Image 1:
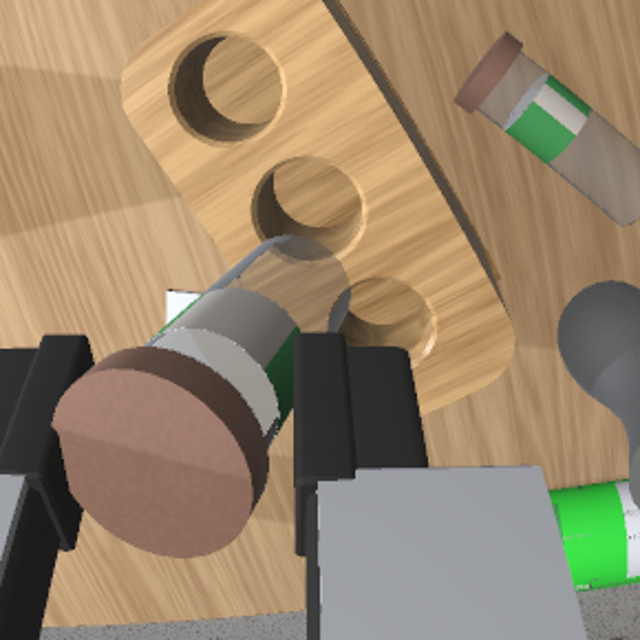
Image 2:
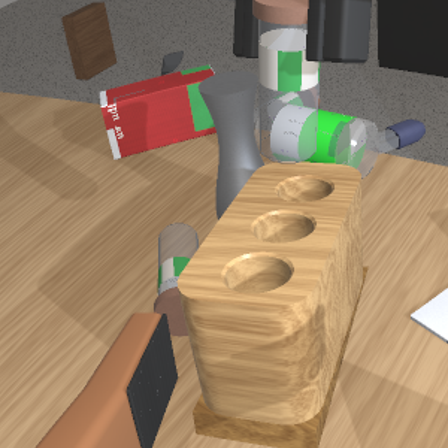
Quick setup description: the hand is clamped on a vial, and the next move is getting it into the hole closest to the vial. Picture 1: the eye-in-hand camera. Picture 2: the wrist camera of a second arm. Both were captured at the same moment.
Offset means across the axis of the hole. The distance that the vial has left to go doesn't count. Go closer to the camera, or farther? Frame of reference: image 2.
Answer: Closer.
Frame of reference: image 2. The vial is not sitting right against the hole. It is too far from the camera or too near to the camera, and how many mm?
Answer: Too far from the camera, by 3.8 mm.
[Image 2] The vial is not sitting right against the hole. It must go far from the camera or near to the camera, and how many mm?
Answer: Near to the camera, by 3.8 mm.
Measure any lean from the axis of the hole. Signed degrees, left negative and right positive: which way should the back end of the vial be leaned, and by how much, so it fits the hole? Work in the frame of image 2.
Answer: -4°
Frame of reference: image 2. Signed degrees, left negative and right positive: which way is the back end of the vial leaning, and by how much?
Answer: +4°
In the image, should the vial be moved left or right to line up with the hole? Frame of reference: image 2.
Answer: Left
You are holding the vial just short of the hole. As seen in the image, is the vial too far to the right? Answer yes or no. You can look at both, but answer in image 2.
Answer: Yes
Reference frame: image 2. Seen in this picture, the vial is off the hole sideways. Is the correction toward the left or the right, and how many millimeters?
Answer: Toward the left, 3.8 mm
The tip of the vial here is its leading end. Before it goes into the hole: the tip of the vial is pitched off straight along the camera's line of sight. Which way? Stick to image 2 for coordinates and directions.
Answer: Away from the lens
